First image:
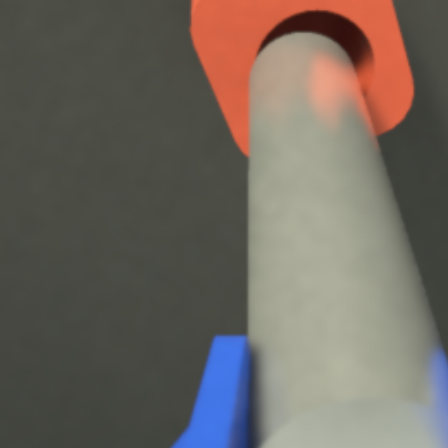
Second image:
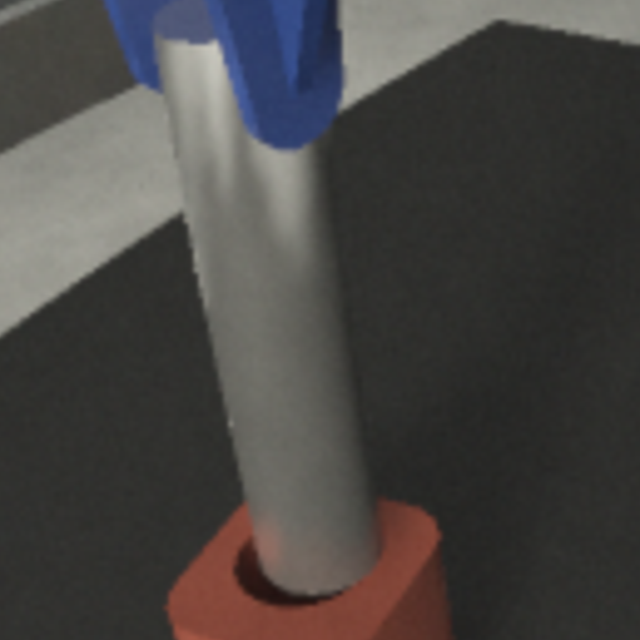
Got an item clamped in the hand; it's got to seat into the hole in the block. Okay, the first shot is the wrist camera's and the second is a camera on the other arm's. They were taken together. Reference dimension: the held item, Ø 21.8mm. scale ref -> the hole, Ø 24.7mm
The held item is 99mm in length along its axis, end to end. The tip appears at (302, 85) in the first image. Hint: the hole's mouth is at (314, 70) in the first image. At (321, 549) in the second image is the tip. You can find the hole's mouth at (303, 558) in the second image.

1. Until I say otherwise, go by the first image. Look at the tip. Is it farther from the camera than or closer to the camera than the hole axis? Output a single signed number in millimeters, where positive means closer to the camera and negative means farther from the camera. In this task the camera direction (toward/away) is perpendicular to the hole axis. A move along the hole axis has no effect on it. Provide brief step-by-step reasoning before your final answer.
The first image: tip at (302, 85), hole at (314, 70)
The second image: tip at (321, 549), hole at (303, 558)
Let g be the gap along the axis, d the offset away from the first image's camera, and s the offset to the right in the first image
s ≈ -3.2 mm
In the first image it looks 2.1 mm out along the axis: 0.38 g + 0.92 d + 0.02 s = 2.1
In the second image it looks 0.8 mm out along the axis: 0.76 g + 0.48 d + 0.43 s = 0.8
Solving: g = 1.9 mm, d = 1.6 mm
So: -1.6
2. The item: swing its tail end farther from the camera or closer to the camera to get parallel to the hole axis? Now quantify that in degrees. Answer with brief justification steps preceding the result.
Tip at (302, 85)
50 mm back along its center line: (322, 213)
If it were straight, that would be at (337, 216)
The difference has a component of 7.5 px closer to the camera
At about 5.65 px/mm, that's 7.5 / 5.65 = 1.3 mm
Its tail end leans asin(1.3 / 50) = 1° that way, so its tip points farther from the camera
So: 1 deg farther
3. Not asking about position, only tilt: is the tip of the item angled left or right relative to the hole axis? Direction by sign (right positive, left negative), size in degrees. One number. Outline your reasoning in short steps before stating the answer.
Tip at (302, 85)
50 mm back along its center line: (322, 213)
If it were straight, that would be at (337, 216)
The difference has a component of 13.4 px left
At about 6.75 px/mm, that's 13.4 / 6.75 = 2.0 mm
Its tail end leans asin(2.0 / 50) = 2° that way, so its tip points right
So: 2
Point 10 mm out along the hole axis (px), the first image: (320, 89)
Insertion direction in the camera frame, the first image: [-0.11, -0.55, 0.83]
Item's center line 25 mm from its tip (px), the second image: (301, 437)
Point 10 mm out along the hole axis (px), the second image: (293, 514)
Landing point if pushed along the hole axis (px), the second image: (323, 557)
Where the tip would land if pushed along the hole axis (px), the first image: (301, 81)
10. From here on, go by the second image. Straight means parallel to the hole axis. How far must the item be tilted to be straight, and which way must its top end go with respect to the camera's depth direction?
3 degrees, top end away from the camera
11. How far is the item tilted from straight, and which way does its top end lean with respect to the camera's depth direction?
3 degrees, top end toward the camera
